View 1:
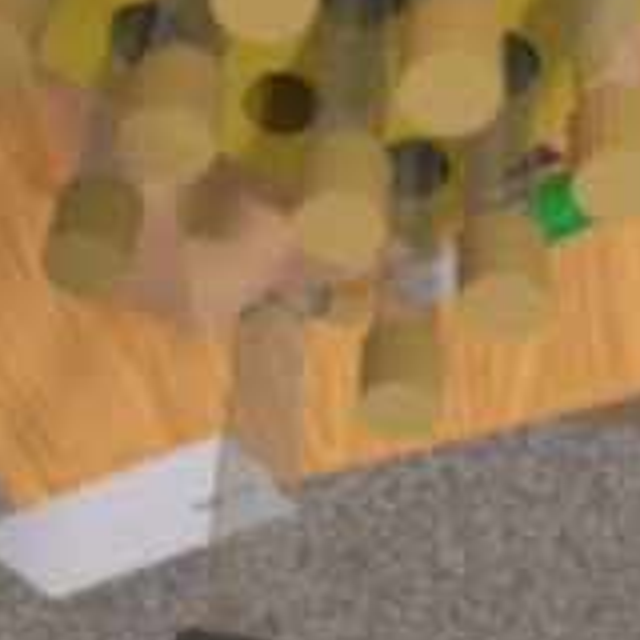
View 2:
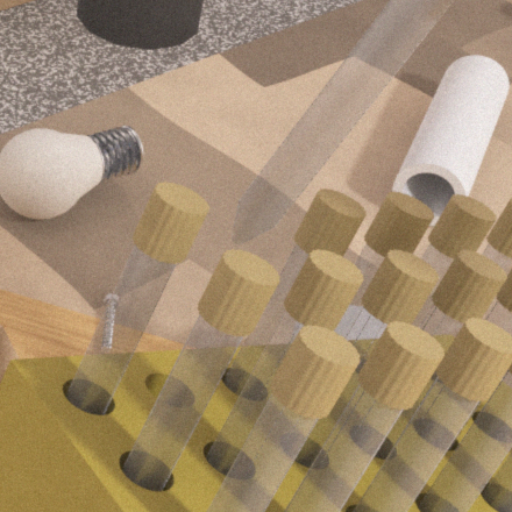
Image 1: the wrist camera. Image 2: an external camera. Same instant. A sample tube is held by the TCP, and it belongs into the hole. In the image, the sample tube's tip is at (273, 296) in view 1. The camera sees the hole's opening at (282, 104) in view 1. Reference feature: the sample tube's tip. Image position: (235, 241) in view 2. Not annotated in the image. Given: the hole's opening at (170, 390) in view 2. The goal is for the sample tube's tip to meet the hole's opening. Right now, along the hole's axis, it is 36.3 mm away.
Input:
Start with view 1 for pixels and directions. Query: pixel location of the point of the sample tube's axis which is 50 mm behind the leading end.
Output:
(246, 598)

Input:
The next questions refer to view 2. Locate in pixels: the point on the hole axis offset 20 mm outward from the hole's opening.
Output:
(210, 310)

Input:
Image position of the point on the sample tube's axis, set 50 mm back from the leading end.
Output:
(401, 26)

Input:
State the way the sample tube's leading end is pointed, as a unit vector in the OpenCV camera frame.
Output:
[-0.46, 0.69, 0.56]

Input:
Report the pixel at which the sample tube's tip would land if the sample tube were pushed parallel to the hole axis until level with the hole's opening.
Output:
(160, 391)

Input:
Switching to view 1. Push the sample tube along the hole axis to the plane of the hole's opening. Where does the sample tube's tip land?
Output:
(298, 112)

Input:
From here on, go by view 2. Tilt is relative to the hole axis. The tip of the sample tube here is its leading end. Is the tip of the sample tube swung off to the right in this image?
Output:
No.

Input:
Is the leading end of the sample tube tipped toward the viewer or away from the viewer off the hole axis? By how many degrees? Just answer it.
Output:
away, 4°

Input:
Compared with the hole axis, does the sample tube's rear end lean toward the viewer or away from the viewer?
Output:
toward

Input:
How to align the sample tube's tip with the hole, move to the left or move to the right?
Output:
right

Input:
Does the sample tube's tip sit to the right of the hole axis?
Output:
no

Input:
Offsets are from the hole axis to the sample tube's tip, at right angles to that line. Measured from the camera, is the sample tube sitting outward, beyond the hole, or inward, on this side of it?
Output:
Inward

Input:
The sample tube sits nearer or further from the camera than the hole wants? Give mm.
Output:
Nearer, 2 mm.
